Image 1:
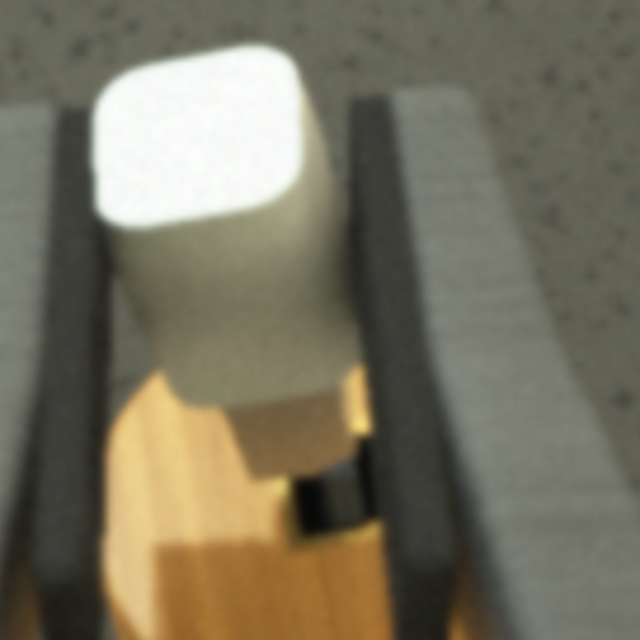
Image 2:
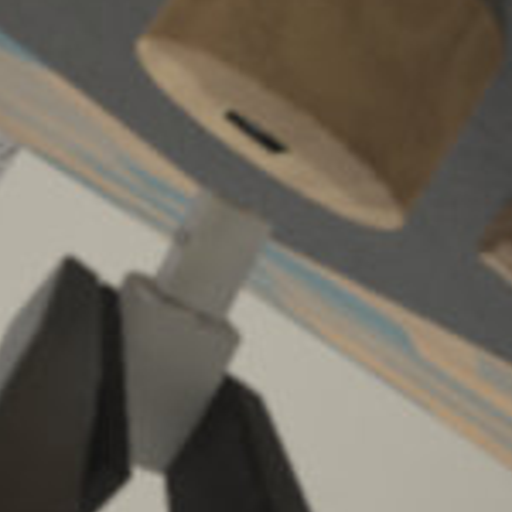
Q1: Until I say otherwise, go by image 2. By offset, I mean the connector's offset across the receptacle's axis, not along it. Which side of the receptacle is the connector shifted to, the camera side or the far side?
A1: The far side, 1 mm.
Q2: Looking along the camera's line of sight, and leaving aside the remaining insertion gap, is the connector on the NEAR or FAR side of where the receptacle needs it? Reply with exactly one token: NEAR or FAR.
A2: FAR
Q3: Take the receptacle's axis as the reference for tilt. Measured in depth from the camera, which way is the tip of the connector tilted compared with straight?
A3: Toward the camera
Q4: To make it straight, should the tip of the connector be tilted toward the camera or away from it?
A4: The tip should be tilted 8° away from the camera.
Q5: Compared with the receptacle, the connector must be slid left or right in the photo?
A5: Left
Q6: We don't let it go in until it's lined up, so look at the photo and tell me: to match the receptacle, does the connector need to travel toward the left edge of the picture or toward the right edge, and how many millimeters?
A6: Toward the left edge, 3 mm
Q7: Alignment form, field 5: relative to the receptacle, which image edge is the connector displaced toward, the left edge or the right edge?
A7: Right edge
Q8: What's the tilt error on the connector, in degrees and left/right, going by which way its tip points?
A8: 8° left
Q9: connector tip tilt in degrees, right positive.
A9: -8
